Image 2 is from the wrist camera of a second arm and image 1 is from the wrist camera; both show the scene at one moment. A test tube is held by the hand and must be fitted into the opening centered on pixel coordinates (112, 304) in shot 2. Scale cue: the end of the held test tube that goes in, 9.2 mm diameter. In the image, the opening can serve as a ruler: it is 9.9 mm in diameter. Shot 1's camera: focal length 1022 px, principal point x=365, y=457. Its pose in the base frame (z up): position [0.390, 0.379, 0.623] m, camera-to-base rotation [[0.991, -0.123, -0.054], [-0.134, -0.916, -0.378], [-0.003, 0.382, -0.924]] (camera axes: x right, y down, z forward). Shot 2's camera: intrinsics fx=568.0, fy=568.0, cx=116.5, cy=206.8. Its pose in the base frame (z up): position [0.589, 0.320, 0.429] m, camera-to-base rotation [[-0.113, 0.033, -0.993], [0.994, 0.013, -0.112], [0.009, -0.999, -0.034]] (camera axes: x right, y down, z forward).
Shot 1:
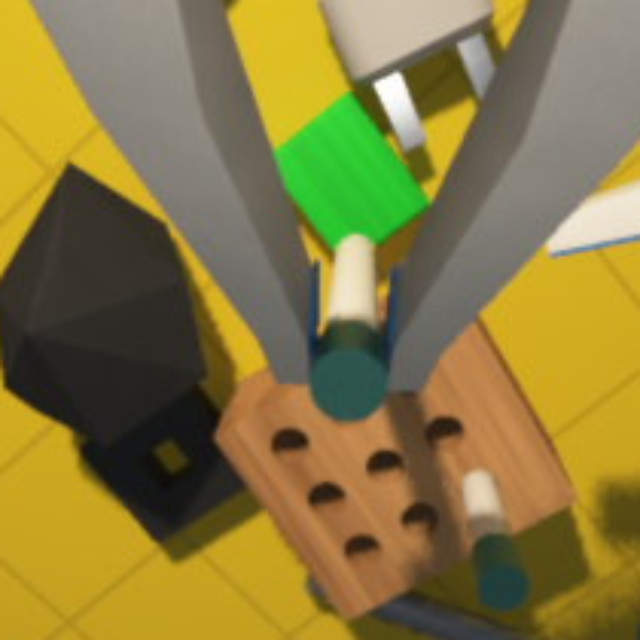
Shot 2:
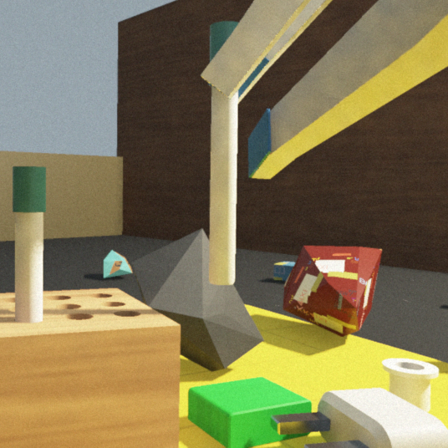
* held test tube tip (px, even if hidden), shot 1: x=356, y=254
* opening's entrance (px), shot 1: x=349, y=411
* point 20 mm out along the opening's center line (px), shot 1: x=347, y=441
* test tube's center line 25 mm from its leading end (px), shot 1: x=354, y=279
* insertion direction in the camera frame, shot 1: [0.00, -0.38, 0.92]
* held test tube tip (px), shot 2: x=221, y=283
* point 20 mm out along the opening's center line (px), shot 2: x=113, y=252
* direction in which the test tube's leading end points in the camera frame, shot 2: [-0.01, 1.00, 0.03]
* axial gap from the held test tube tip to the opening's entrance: 10.4 mm
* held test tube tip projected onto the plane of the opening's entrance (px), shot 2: x=221, y=311
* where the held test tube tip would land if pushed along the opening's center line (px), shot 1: x=356, y=245

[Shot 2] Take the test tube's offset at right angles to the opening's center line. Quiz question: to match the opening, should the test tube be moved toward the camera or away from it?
Away from it

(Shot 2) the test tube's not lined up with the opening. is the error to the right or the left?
to the right

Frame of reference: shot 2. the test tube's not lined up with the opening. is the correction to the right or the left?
to the left

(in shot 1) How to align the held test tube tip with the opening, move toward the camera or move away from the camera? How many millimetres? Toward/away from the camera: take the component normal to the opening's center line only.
41.1 mm away
